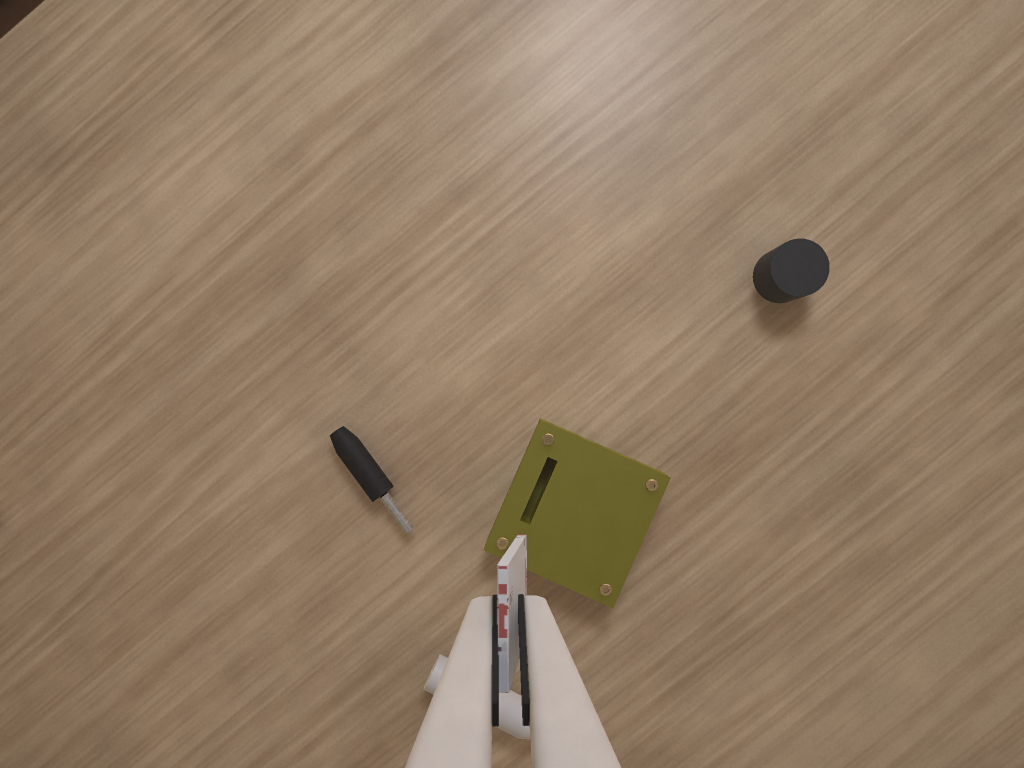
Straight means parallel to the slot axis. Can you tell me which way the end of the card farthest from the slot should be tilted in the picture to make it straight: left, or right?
Right
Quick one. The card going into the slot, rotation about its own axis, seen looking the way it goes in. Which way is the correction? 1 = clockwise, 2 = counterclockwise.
1
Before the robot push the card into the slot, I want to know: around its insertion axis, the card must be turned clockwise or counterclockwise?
Clockwise
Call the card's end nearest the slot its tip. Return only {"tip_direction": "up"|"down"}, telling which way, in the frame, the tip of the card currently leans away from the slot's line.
{"tip_direction": "down"}
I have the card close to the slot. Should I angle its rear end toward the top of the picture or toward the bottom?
Bottom
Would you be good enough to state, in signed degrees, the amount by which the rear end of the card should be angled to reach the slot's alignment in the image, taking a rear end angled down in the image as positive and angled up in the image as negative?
+3°
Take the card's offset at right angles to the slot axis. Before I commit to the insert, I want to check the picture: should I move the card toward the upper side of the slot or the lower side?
Move it toward the upper side in the picture.
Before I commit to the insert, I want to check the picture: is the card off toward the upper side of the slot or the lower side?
It's off toward the lower side in the picture.
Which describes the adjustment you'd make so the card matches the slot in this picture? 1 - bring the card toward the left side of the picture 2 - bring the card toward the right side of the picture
2
